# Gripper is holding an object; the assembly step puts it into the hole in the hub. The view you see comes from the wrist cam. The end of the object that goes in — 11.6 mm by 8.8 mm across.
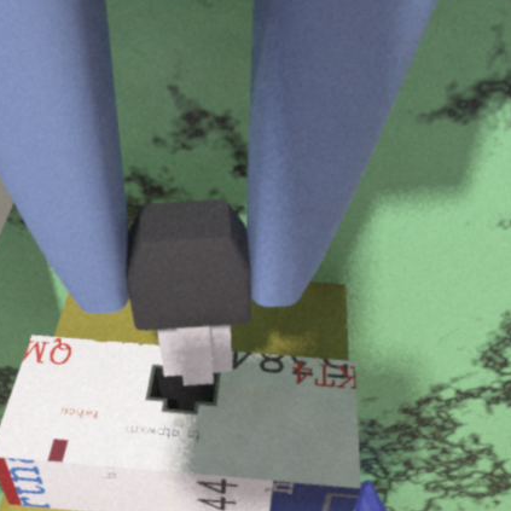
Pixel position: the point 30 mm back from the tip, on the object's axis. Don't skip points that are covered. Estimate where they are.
(185, 231)

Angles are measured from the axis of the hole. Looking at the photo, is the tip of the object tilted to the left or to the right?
To the right.

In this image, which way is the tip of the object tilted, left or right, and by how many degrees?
Right, 2.9 degrees

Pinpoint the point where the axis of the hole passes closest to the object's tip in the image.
(182, 346)

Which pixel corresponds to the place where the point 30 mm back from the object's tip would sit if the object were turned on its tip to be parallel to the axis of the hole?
(196, 234)

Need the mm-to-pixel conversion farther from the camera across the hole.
4.4

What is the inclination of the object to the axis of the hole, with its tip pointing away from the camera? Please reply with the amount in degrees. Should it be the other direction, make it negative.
-1.1

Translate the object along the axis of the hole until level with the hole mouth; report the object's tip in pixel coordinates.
(198, 397)

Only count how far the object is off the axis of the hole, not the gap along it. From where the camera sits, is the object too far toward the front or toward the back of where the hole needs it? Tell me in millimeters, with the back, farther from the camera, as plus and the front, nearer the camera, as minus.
-3 mm

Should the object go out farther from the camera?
Yes

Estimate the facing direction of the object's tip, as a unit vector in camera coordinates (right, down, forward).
[0.02, 0.72, 0.69]

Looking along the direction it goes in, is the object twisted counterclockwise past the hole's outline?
Yes.
